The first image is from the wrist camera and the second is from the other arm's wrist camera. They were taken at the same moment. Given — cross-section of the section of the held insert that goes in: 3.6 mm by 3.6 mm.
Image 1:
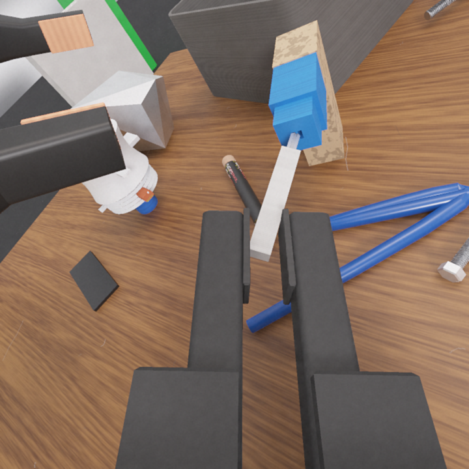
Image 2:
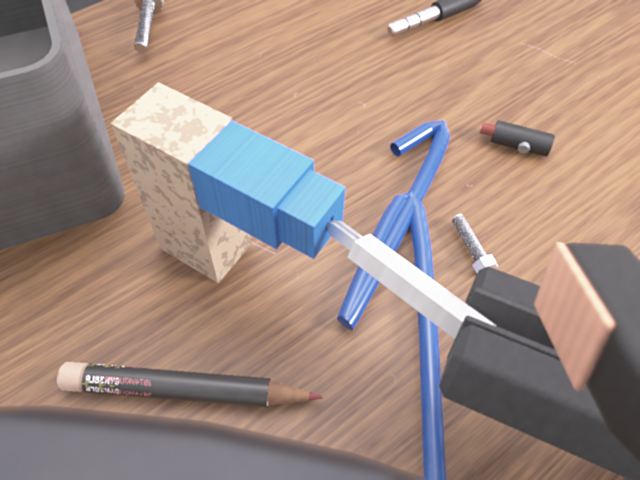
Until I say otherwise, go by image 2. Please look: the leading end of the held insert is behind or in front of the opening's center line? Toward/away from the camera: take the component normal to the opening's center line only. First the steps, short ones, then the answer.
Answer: Image 2: tip at (329, 223), opening at (329, 224)
Image 1: tip at (295, 134), opening at (297, 135)
Let g be the gap along the axis, d the offset away from image 2's camera, and s the offset downward in image 2
s ≈ -0.1 mm
In image 2 it looks 0.0 mm out along the axis: 0.96 g + 0.29 d = 0.0
In image 1 it looks -0.8 mm across the axis (right is positive): 0.77 d - 0.63 s = -0.8
Solving: g = 0.3 mm, d = -1.1 mm
=> In front

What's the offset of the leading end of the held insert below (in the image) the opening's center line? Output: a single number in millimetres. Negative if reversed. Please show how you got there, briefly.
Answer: Tip at (329, 223), opening at (329, 224)
Gap along the axis ≈ 0.3 mm
Pushed straight in, it lands at (328, 223)
Its miss has a component of 0.3 px toward the top of the picture
Scale that way ≈ 3.63 px/mm
Offset = 0.3 / 3.63 = 0.1 mm
=> -0.1

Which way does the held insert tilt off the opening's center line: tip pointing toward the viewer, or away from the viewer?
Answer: Away

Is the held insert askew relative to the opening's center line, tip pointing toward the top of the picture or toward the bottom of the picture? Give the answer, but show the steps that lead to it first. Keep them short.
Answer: Tip at (329, 223)
30 mm back along its center line: (417, 288)
If it were straight, that would be at (428, 274)
The difference has a component of 17.5 px toward the bottom of the picture
At about 3.9 px/mm, that's 17.5 / 3.9 = 4.5 mm
Its tail end leans asin(4.5 / 30) = 9° that way, so its tip points toward the top of the picture
=> Up

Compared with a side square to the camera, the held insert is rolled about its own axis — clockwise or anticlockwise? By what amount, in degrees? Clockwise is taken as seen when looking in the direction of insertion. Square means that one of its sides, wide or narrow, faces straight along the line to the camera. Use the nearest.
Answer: Unclear from this view: somewhere between 5° anticlockwise and 40° anticlockwise. A closer look or another angle would help.
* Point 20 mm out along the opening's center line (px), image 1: (296, 170)
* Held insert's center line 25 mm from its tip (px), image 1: (281, 181)
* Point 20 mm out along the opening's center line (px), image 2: (393, 257)
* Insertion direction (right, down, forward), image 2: [-0.84, -0.45, 0.30]
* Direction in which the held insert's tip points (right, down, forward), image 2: [-0.73, -0.57, 0.38]
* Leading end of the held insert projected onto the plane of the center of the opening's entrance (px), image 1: (295, 133)
